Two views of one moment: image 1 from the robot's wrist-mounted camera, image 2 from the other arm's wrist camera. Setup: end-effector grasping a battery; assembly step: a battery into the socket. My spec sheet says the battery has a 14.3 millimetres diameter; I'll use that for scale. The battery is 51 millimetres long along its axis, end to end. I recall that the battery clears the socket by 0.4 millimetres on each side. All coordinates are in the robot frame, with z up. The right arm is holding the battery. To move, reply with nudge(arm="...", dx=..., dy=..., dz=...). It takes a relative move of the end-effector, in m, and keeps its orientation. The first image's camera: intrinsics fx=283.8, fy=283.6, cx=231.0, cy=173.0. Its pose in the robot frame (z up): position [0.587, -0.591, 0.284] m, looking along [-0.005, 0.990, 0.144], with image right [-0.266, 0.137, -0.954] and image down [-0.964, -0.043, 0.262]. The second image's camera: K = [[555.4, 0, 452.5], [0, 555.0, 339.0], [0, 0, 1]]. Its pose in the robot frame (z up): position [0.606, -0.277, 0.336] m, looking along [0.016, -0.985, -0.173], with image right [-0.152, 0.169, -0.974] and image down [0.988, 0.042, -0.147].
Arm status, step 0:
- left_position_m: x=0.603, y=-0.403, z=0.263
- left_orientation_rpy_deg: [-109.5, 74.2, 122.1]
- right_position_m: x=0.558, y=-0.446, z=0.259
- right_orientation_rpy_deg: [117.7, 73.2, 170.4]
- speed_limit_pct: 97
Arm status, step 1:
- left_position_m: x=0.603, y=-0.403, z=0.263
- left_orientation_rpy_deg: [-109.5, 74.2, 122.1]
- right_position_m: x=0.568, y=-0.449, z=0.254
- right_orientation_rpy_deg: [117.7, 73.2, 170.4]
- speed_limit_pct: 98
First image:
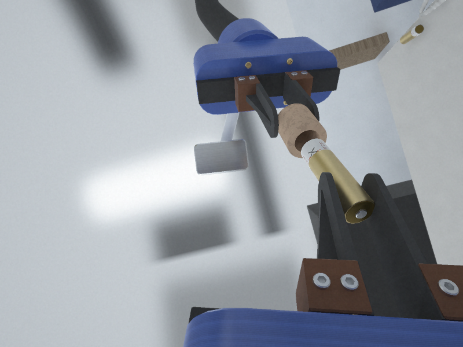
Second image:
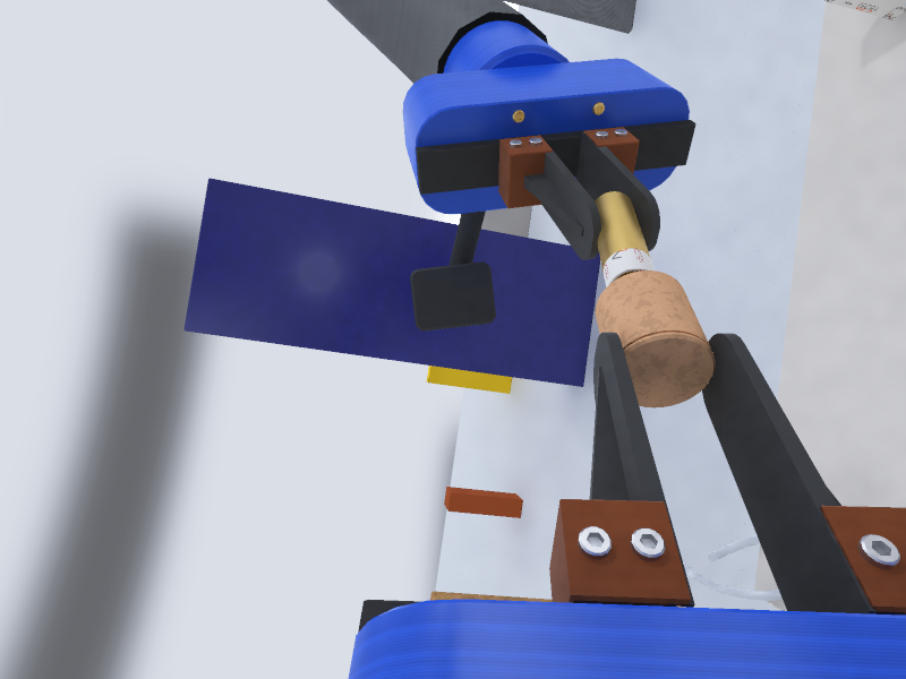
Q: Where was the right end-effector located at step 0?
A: x=0.558, y=-0.446, z=0.259

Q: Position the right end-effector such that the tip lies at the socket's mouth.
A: nudge(arm="right", dx=0.005, dy=0.007, dz=0.001)

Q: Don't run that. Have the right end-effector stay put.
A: nudge(arm="right", dx=0.000, dy=0.000, dz=0.000)
